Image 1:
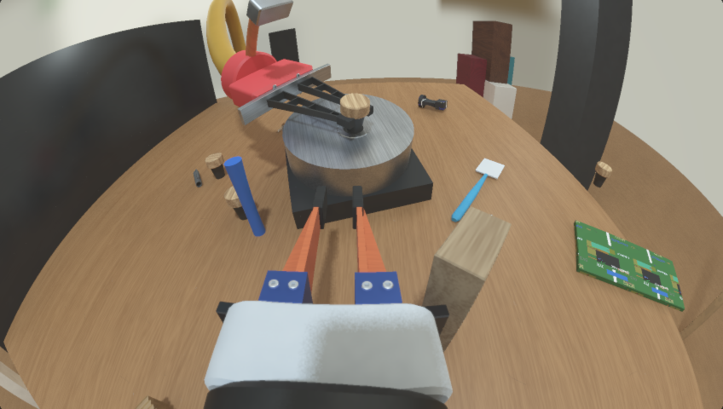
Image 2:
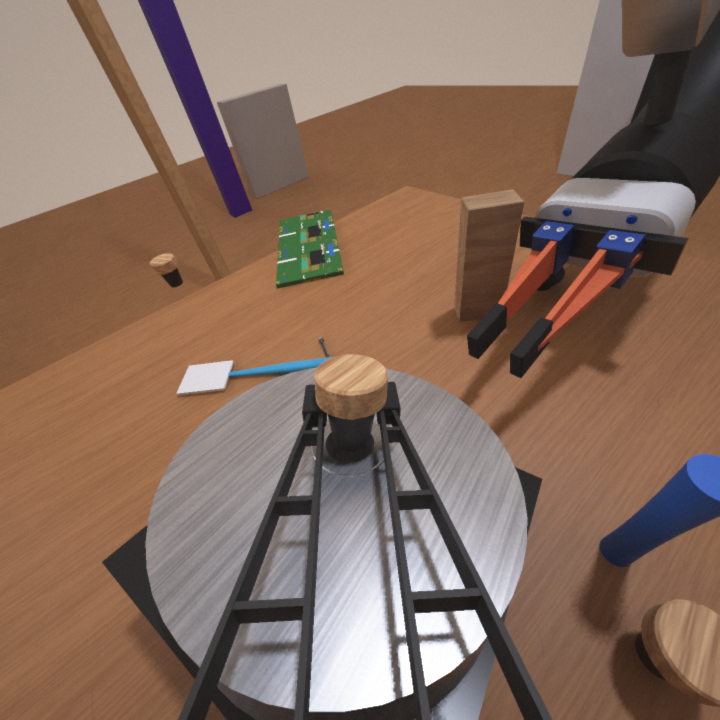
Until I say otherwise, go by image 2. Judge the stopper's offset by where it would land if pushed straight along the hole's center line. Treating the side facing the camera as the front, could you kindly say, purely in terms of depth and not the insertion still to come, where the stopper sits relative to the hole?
Behind it
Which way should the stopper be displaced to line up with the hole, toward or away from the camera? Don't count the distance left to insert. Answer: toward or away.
toward
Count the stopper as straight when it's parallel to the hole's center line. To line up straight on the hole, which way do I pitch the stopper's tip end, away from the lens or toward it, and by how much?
Away from the lens, 4°
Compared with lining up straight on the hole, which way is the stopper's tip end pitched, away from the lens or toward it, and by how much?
Toward the lens, 4°
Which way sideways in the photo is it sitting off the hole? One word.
right
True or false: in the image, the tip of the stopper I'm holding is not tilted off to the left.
False
